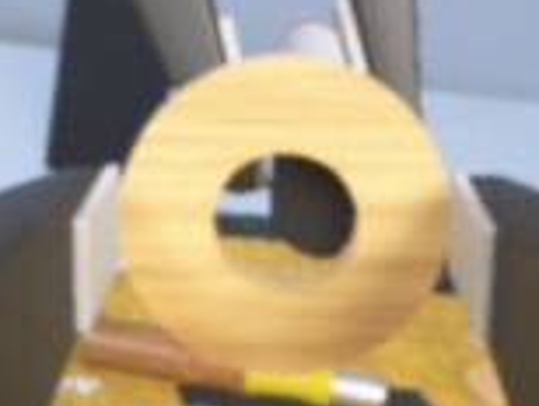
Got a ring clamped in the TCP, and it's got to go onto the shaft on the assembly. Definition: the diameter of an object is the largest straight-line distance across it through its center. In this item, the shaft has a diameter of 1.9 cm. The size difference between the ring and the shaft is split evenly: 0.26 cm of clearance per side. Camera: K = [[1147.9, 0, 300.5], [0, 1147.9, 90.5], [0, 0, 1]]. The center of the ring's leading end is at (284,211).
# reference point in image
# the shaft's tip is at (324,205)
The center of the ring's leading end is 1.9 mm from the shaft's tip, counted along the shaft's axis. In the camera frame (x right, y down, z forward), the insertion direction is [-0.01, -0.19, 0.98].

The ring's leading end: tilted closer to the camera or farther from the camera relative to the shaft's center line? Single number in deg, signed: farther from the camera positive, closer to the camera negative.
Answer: -2.4
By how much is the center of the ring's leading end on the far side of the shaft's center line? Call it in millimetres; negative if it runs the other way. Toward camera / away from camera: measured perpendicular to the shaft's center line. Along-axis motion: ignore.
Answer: 0.2
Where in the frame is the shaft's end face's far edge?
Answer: (326,258)
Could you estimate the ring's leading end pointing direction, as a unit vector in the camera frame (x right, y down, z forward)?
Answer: [-0.02, -0.23, 0.97]
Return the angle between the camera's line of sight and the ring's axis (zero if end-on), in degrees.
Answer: 19.4
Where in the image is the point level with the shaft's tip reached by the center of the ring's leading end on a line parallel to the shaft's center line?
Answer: (284,208)
